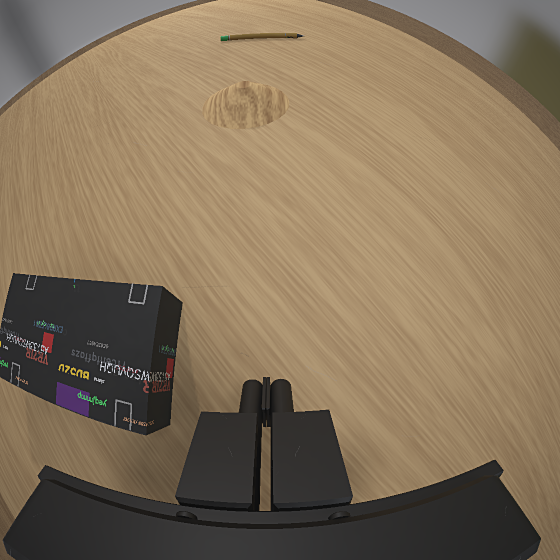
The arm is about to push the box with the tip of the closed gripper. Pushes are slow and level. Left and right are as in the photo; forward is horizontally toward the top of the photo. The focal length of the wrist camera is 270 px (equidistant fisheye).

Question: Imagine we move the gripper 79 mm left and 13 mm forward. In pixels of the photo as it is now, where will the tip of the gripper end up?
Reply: (112, 348)

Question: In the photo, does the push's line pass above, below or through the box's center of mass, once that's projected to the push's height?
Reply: Through it

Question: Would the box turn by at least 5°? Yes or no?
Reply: No

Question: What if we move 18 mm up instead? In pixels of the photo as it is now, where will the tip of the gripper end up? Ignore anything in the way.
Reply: (265, 388)

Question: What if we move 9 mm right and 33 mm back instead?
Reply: (287, 456)

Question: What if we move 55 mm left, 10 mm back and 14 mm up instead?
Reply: (136, 400)
